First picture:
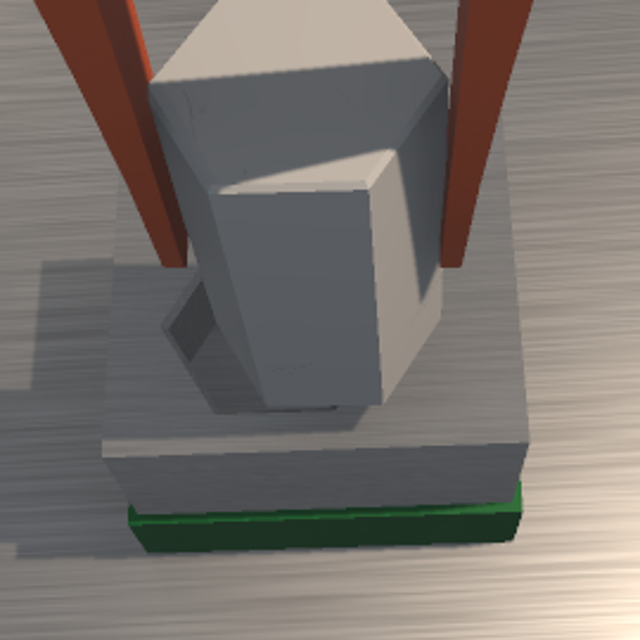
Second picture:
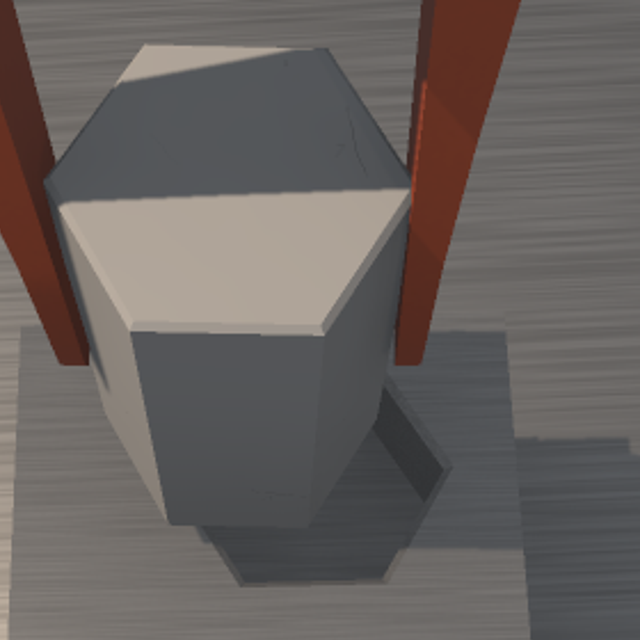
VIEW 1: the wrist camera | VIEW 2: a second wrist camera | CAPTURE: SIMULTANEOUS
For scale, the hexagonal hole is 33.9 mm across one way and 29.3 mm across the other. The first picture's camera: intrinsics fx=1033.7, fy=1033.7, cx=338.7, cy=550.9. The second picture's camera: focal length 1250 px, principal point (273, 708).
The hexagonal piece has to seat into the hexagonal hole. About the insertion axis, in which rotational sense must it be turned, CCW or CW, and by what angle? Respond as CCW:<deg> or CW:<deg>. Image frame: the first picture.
CCW:2
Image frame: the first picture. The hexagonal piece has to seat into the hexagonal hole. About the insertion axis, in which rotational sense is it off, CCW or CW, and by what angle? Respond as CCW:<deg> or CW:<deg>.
CW:2
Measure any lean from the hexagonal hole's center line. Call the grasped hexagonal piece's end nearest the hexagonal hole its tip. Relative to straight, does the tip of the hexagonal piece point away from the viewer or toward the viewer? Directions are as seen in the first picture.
toward
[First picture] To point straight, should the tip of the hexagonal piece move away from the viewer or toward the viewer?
away
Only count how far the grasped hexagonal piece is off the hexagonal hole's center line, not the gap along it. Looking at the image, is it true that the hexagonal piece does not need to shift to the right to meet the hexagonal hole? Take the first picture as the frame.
Yes
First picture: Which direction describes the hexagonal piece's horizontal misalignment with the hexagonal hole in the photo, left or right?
Right
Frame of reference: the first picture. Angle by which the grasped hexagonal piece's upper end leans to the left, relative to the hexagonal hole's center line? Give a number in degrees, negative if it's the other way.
1
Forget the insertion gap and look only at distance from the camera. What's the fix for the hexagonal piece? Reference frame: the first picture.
Move it away from the camera.
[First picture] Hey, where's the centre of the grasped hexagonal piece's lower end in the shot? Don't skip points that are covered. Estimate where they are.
(328, 322)
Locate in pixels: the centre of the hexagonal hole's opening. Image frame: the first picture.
(275, 321)
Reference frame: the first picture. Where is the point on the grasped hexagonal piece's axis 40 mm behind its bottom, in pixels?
(298, 117)
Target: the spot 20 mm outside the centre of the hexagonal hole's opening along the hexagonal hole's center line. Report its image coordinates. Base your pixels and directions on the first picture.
(260, 243)
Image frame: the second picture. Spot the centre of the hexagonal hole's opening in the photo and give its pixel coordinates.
(310, 469)
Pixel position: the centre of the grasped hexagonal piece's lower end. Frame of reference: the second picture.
(241, 418)
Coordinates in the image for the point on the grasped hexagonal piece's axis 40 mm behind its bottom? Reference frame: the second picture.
(233, 218)
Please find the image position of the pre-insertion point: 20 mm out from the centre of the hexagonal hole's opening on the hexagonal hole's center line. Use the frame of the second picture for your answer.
(312, 386)
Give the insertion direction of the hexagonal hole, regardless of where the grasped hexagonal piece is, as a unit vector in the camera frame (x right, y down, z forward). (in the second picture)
[0.02, 0.28, 0.96]
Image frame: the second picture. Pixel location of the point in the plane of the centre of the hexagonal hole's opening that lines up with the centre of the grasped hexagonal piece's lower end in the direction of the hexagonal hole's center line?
(243, 441)
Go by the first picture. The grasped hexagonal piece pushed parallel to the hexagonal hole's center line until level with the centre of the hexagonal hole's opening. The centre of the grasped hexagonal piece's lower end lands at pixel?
(330, 343)
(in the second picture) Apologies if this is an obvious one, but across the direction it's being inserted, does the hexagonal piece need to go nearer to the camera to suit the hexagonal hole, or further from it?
nearer
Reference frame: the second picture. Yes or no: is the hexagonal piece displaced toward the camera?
No
